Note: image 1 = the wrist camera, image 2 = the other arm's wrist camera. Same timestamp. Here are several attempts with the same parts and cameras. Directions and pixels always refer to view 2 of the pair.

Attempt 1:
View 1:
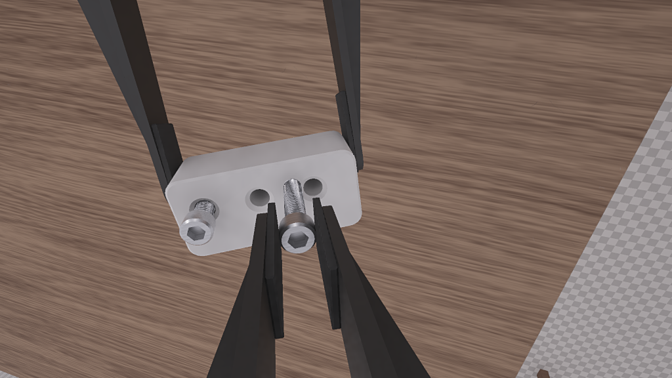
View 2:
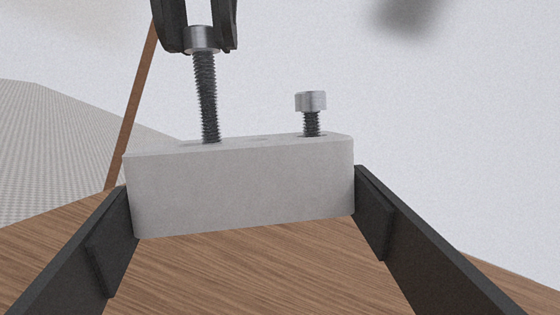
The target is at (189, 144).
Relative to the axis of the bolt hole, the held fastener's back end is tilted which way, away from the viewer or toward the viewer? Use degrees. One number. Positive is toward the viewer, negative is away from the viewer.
0
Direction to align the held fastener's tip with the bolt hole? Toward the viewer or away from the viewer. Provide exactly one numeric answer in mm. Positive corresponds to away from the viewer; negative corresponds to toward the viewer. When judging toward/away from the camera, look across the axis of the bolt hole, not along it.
+4.5
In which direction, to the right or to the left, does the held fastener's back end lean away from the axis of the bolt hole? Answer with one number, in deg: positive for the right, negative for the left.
0
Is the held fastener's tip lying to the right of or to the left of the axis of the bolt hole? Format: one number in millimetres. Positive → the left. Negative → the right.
-8.1
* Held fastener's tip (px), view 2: (212, 143)
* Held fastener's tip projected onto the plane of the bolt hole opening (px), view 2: (212, 143)

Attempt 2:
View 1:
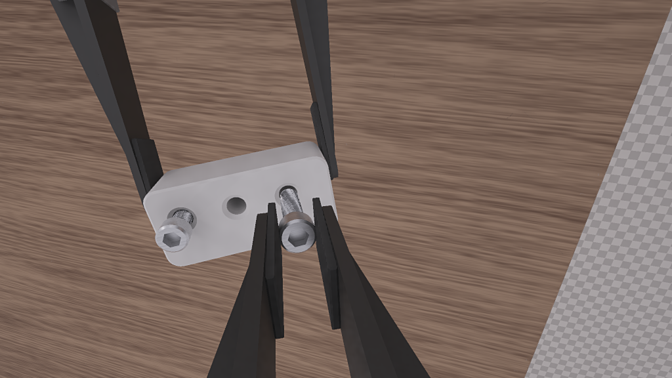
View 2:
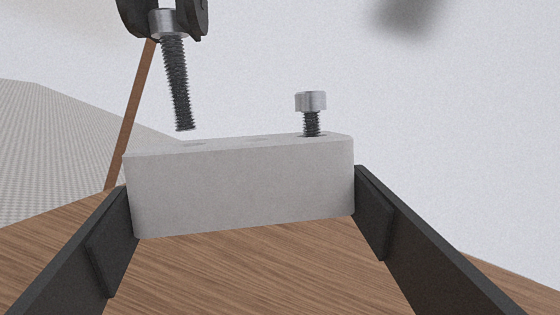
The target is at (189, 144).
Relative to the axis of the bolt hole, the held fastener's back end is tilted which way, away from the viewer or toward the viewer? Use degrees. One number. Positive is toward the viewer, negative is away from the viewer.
+3
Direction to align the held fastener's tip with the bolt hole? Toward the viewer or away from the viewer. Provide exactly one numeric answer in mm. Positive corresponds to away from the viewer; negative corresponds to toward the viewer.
+1.7
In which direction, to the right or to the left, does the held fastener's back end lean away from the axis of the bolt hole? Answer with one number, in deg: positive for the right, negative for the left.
-3
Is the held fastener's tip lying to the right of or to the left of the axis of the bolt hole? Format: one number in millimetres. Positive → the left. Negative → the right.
+0.6
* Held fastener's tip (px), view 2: (186, 130)
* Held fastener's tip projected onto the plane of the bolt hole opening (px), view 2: (188, 145)

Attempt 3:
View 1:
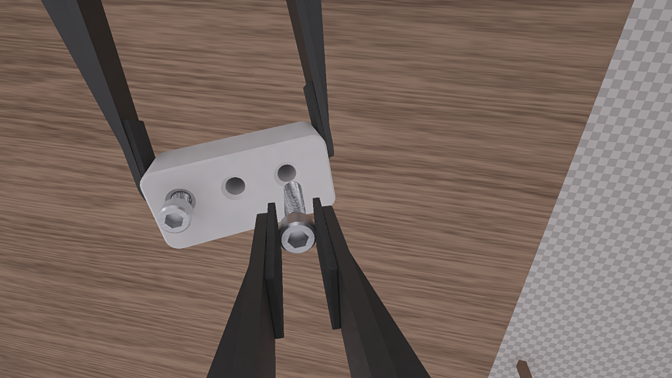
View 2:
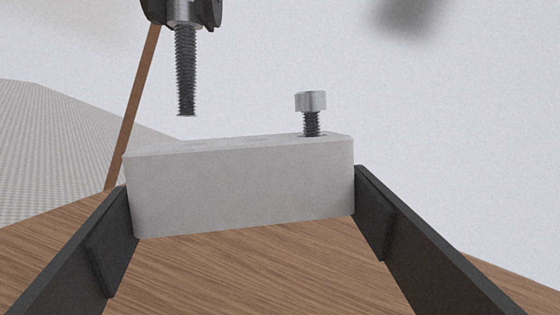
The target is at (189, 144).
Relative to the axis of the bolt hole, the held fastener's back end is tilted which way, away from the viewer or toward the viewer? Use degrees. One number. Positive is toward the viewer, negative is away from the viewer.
+2
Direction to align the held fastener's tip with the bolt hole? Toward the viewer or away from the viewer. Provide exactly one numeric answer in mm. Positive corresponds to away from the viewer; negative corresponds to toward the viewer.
-2.7
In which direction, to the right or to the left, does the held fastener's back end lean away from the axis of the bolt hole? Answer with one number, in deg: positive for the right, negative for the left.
+5
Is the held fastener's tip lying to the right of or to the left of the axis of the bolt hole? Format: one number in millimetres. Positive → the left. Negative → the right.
-0.2
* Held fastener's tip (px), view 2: (186, 116)
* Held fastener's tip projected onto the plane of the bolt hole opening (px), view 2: (190, 144)

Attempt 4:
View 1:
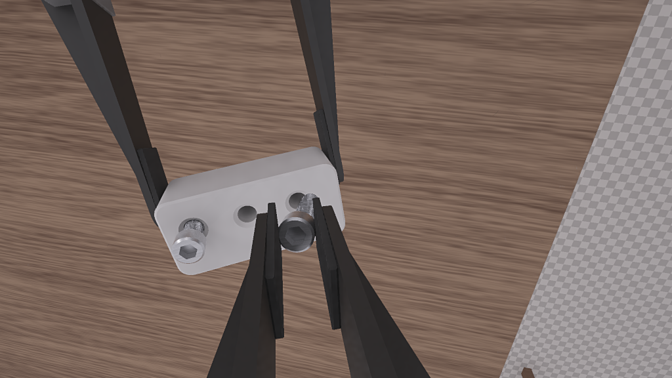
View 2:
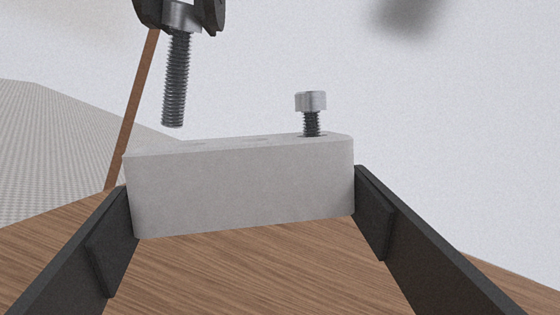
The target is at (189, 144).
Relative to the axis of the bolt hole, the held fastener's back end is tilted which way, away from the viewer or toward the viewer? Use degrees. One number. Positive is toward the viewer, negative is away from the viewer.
+16
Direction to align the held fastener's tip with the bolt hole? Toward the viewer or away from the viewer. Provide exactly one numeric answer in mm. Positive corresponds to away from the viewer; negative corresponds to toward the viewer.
+1.9
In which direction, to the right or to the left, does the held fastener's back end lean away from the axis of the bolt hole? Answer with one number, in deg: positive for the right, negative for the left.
+12
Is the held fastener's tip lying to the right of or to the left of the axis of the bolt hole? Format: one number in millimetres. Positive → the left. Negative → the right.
+5.4
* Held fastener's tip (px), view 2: (171, 125)
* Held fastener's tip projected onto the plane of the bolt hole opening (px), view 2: (174, 146)
